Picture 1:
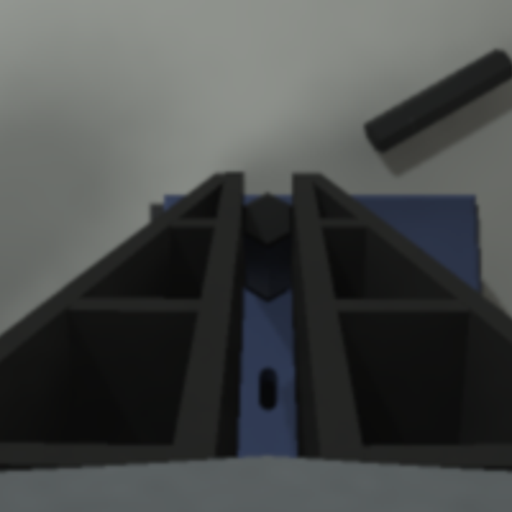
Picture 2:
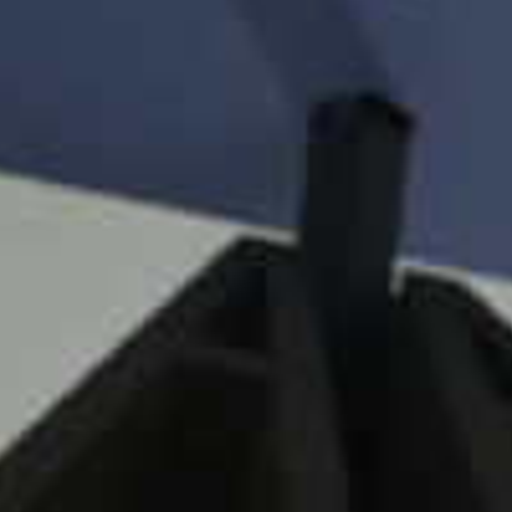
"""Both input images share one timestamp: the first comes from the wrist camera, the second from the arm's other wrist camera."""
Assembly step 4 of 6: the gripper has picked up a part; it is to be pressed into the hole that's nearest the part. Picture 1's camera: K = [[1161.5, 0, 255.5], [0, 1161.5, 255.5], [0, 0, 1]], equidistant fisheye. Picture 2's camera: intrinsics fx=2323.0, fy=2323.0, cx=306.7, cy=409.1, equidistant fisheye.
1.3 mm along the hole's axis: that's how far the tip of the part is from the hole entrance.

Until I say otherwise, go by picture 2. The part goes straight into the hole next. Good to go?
Yes. It's lined up and straight, so push it straight in.
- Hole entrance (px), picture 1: (268,277)
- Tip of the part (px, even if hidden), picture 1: (268,275)
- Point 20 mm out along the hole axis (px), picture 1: (268,246)
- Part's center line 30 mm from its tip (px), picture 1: (267,225)
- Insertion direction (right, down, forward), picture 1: [0.01, 0.22, 0.97]
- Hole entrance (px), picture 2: (360,128)
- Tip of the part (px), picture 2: (357,143)
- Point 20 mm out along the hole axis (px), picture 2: (329,374)
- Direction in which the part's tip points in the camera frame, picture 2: [0.10, -0.81, 0.57]
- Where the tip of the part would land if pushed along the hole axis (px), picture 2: (359,128)
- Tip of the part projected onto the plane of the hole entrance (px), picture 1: (268,277)
